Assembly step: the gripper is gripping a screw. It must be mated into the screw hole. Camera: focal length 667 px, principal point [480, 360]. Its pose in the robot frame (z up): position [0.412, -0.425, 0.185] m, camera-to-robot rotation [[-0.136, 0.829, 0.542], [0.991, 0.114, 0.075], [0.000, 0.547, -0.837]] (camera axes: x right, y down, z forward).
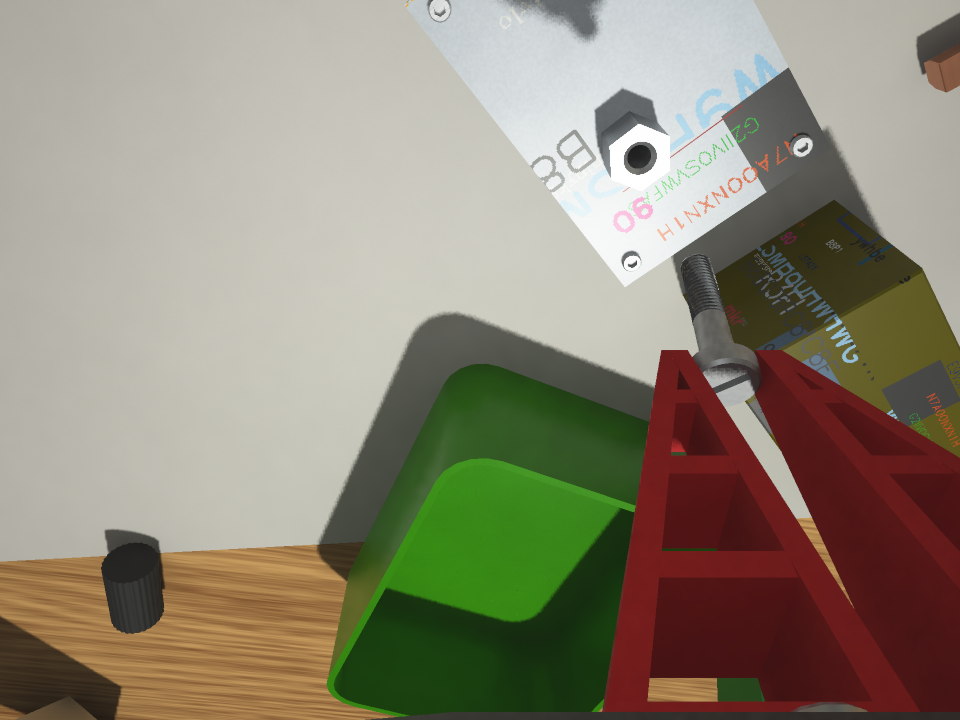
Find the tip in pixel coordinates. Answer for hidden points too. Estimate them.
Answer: [695, 265]
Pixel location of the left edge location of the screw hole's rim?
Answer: [628, 158]
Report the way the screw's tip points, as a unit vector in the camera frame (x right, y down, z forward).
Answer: [0.08, -0.69, 0.72]
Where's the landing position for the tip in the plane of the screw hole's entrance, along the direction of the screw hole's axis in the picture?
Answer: [635, 170]
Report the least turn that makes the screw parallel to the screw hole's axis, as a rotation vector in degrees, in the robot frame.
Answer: [-3, -11, 0]
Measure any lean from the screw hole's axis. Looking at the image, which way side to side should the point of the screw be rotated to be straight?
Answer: Left
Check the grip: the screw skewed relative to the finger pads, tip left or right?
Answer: Right
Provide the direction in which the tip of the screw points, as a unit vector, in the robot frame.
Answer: [-0.19, 0.06, -0.98]
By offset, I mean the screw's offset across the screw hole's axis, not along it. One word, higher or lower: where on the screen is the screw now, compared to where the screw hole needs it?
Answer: lower
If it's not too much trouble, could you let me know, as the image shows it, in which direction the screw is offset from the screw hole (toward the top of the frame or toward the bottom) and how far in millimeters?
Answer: Toward the bottom of the frame, 2.8 mm
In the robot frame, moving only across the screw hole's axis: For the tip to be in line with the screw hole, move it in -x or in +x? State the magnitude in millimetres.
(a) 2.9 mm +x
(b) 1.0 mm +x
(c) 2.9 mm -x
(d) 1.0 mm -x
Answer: c
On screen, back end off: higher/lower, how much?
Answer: Lower, 11°
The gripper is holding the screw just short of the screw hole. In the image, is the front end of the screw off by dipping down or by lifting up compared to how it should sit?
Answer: up
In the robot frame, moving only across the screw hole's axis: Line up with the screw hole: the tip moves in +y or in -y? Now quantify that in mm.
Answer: +y, 0.2 mm
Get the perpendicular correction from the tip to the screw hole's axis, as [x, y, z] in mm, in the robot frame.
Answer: [-2.9, 0.2, 0.0]
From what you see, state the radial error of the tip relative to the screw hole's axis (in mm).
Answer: 2.9 mm
